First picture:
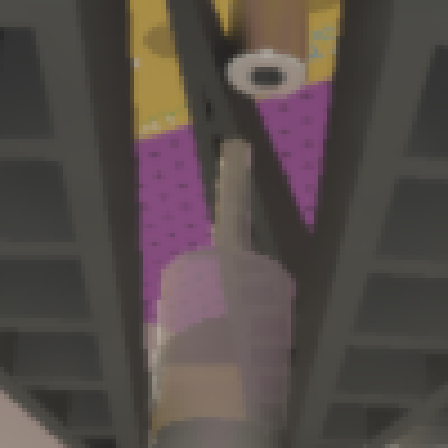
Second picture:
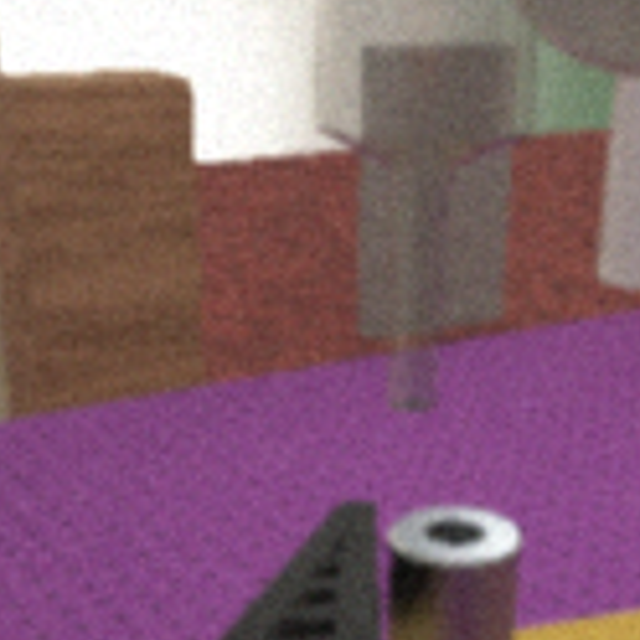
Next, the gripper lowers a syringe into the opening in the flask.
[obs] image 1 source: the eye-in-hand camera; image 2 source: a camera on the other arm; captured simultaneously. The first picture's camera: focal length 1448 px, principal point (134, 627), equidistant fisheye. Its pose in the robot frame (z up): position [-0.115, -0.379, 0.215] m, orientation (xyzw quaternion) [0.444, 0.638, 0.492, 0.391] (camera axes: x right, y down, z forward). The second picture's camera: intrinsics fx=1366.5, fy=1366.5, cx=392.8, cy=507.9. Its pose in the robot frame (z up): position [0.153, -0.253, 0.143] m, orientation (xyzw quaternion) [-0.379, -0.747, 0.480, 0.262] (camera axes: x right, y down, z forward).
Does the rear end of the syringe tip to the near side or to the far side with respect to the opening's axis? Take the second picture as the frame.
Far side

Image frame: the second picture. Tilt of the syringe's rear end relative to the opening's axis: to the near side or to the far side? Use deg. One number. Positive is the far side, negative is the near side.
5.0
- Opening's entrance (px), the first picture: (267, 77)
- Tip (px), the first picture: (236, 147)
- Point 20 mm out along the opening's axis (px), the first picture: (263, 191)
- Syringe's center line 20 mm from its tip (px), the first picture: (228, 262)
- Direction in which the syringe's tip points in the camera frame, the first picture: [0.08, -0.95, 0.29]
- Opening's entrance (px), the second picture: (455, 532)
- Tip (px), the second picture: (411, 406)
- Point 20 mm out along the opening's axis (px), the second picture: (466, 320)
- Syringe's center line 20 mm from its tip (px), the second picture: (420, 172)
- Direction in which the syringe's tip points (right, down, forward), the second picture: [-0.03, 0.95, 0.32]
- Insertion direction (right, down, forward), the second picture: [-0.03, 0.92, 0.40]
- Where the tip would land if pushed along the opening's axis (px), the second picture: (407, 532)
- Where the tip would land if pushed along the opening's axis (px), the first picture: (238, 80)

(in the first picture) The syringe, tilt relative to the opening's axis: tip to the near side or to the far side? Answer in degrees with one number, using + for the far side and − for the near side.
4.9

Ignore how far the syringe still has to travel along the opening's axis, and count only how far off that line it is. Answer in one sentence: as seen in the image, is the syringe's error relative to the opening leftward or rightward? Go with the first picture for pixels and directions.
Its error is leftward.

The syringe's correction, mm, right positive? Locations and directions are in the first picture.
4.2 mm
